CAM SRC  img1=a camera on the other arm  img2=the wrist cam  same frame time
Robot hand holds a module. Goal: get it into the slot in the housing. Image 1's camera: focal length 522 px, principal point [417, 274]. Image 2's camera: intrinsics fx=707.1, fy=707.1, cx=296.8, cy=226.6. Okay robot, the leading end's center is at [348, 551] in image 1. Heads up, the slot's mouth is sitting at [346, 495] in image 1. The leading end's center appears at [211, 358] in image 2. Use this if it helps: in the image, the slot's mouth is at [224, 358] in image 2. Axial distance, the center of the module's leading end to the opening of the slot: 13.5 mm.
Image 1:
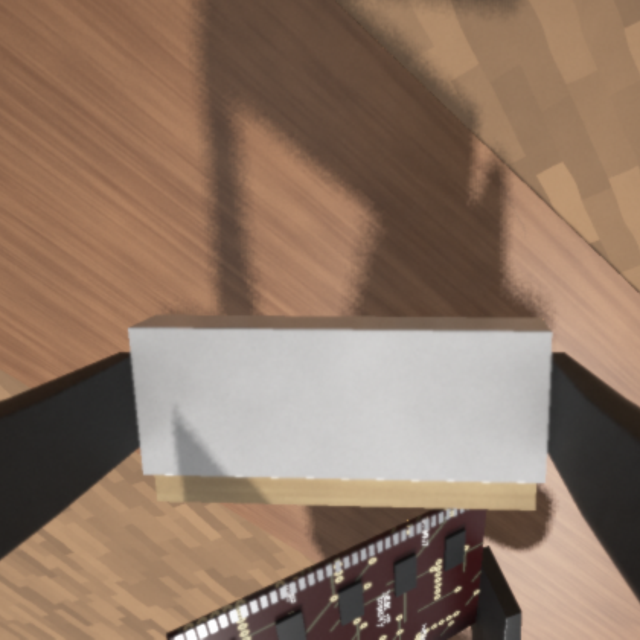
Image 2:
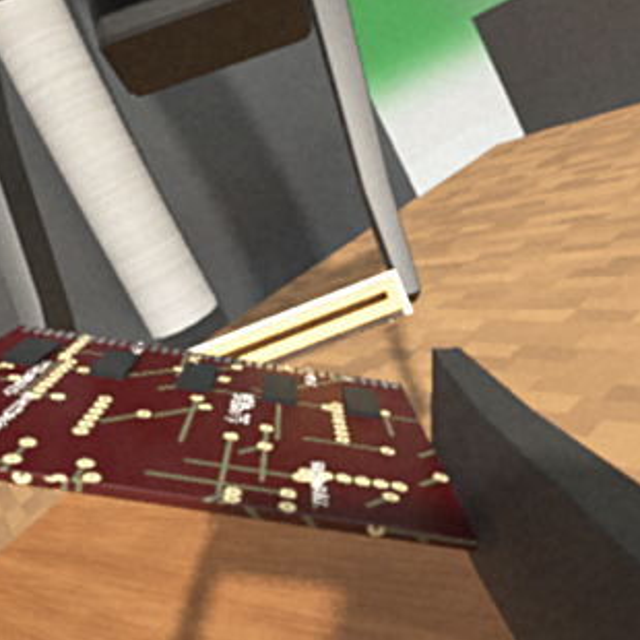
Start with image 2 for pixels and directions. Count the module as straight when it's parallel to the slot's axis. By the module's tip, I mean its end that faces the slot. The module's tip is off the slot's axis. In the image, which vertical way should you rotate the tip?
Down

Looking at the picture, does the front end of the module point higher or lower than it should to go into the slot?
higher

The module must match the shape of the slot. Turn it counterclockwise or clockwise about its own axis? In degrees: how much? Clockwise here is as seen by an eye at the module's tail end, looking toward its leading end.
Counterclockwise, 31 degrees

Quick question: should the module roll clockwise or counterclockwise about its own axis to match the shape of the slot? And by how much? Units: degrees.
Counterclockwise, 31 degrees

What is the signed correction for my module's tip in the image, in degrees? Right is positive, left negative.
5°

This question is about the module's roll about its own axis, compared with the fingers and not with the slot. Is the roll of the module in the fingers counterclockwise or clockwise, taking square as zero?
Clockwise

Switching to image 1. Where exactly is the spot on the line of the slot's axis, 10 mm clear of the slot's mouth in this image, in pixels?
[347, 537]

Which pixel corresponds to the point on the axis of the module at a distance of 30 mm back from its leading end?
[355, 630]

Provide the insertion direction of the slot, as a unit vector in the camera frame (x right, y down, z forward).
[0.00, -0.98, -0.18]

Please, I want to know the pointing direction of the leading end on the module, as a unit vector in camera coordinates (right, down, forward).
[0.00, -0.89, -0.46]

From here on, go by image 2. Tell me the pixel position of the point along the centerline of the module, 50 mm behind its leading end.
[166, 472]

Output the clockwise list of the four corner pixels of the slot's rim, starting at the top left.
[66, 415], [380, 292], [384, 301], [68, 424]

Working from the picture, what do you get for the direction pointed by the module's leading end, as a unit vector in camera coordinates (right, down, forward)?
[-0.01, -0.09, 1.00]

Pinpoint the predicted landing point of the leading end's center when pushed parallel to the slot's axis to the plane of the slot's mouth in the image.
[224, 358]

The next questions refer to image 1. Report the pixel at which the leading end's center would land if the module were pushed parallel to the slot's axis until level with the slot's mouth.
[346, 495]
